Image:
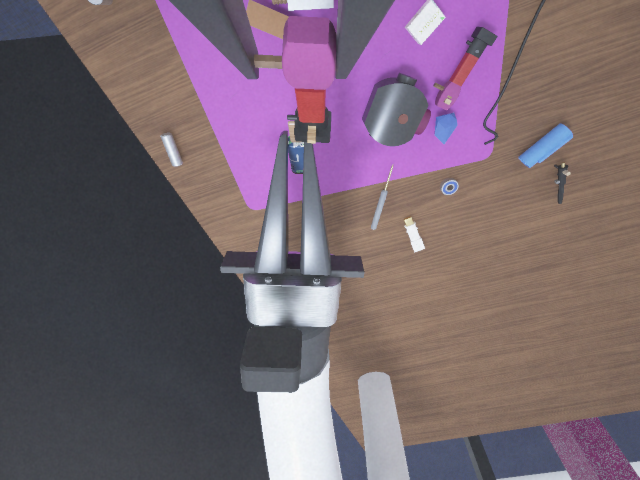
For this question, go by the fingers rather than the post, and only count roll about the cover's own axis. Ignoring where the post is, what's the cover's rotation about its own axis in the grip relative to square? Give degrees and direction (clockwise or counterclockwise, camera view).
2.8° clockwise
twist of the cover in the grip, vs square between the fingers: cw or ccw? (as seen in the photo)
cw
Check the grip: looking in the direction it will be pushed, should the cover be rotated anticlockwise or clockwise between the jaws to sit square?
It should be rotated anticlockwise between the jaws.
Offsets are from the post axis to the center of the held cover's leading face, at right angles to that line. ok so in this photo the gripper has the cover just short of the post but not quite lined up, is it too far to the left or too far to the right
too far to the right
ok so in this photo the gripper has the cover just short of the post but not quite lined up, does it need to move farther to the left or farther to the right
farther to the left
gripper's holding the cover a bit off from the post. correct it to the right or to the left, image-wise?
to the left
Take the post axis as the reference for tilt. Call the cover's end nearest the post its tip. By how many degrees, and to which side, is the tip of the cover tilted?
2.2° to the right
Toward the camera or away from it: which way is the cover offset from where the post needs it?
Toward
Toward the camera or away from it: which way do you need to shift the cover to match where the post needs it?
Away
